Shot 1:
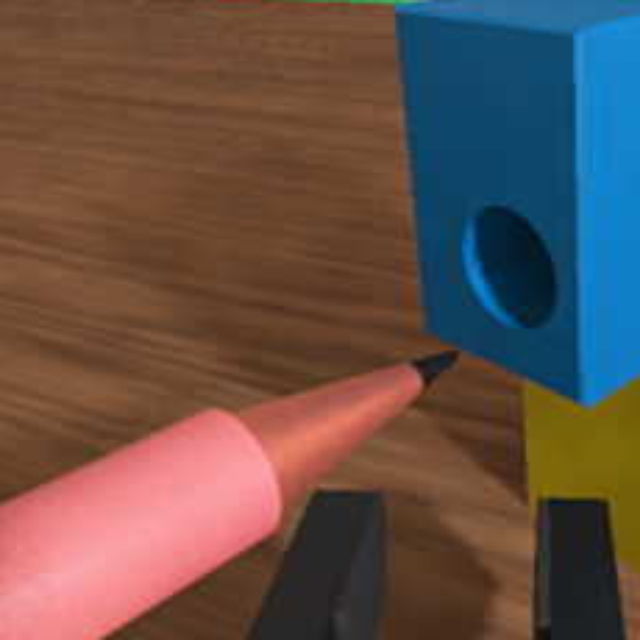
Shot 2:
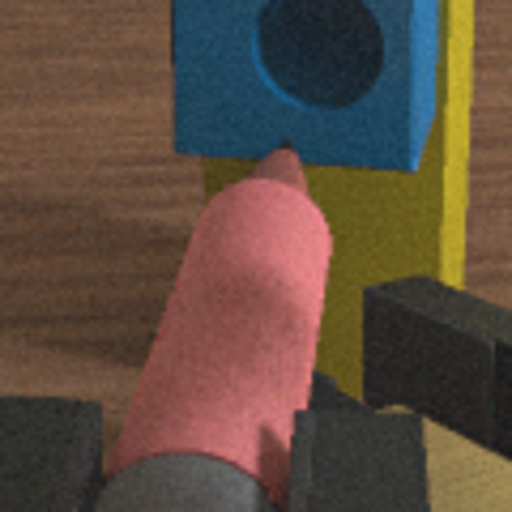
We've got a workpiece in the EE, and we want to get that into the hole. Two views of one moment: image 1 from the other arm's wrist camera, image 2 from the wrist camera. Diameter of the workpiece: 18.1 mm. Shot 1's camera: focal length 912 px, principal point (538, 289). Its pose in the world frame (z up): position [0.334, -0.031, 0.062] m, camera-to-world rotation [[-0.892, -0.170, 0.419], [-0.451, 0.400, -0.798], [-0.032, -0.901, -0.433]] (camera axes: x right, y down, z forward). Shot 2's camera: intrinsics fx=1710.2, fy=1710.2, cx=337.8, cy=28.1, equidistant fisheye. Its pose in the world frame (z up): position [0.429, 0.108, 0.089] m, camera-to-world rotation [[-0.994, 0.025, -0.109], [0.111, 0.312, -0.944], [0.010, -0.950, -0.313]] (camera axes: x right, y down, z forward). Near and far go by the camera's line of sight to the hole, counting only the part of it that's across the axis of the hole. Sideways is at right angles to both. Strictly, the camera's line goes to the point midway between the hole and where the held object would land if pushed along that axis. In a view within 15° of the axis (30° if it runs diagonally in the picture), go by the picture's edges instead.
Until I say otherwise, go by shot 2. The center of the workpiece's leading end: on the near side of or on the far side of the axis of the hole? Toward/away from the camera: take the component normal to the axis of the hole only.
Far side
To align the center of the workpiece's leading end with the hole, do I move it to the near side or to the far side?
Near side
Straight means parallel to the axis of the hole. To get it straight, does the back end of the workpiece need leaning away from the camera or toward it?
Away from the camera
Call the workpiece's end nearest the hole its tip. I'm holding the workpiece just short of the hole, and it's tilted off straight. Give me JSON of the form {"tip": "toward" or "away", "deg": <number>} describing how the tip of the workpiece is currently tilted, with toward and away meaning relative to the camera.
{"tip": "away", "deg": 6.9}
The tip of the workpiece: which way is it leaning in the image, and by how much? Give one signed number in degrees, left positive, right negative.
4.3°
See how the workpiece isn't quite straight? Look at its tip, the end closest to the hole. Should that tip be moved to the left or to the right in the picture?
Right
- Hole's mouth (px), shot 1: (508, 269)
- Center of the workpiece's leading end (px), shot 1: (455, 354)
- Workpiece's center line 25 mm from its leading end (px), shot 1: (341, 416)
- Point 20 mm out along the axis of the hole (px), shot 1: (415, 312)
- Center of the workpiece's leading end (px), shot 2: (287, 143)
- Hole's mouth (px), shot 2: (317, 47)
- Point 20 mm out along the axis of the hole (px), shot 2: (293, 90)
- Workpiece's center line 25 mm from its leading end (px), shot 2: (274, 197)
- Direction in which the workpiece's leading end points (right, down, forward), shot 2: [0.05, -0.24, 0.97]
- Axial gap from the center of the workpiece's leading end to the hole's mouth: 10.6 mm
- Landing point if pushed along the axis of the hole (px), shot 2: (300, 119)
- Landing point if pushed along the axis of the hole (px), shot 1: (500, 331)
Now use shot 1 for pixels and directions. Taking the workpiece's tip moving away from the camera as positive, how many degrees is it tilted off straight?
8.1°
